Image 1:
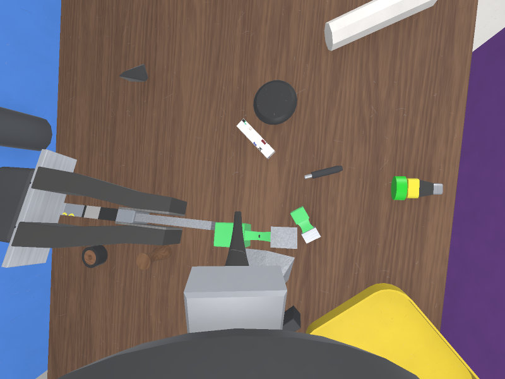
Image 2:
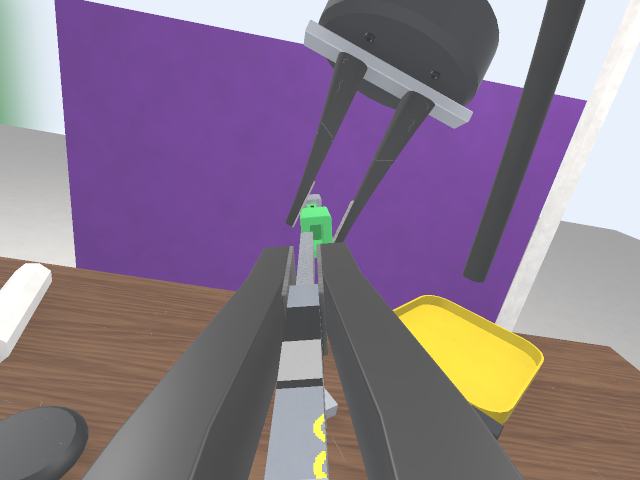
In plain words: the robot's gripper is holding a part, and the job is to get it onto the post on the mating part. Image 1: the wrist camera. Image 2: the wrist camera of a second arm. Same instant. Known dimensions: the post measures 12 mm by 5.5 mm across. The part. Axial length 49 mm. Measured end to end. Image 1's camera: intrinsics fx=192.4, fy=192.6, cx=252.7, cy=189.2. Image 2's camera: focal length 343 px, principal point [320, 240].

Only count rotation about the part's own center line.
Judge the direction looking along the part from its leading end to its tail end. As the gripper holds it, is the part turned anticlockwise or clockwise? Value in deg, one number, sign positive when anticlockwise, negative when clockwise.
+30

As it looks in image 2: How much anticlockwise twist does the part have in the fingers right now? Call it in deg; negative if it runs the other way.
+30
